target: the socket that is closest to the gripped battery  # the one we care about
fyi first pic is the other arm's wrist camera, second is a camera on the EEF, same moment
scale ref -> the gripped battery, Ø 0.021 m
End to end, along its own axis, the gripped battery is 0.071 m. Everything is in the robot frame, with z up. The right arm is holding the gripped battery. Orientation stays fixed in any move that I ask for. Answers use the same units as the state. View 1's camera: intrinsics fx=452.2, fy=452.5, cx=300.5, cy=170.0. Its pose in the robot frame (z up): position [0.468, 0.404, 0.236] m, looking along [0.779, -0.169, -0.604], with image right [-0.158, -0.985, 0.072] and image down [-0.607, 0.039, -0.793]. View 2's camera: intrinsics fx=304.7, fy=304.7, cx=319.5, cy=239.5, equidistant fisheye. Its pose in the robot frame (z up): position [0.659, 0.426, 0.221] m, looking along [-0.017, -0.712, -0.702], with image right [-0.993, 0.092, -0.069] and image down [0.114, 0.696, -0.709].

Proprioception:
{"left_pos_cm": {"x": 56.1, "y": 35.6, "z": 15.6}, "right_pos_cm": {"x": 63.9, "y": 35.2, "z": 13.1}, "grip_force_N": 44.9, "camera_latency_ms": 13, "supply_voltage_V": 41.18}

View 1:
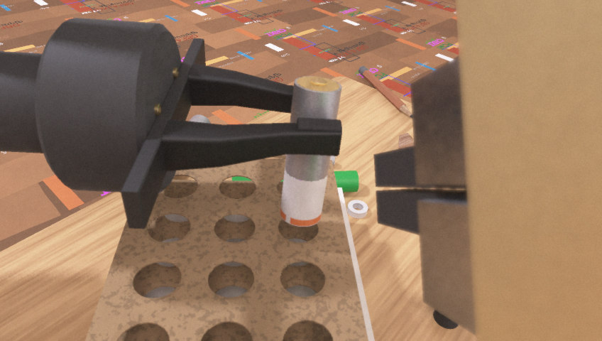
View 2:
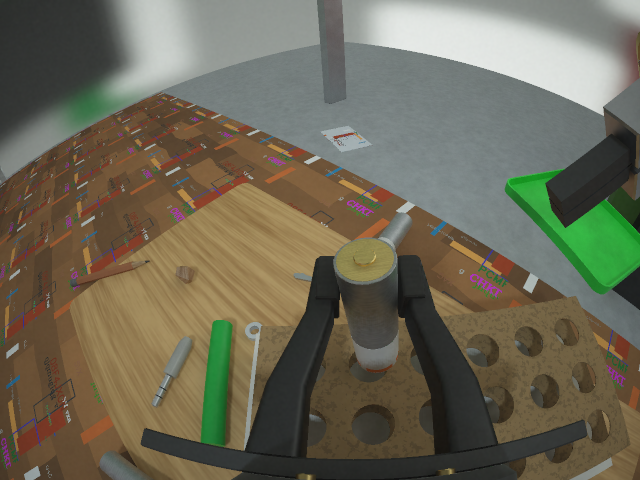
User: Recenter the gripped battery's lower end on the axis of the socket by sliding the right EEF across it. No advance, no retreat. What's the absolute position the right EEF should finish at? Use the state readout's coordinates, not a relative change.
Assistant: {"x": 64.2, "y": 35.2, "z": 13.1}
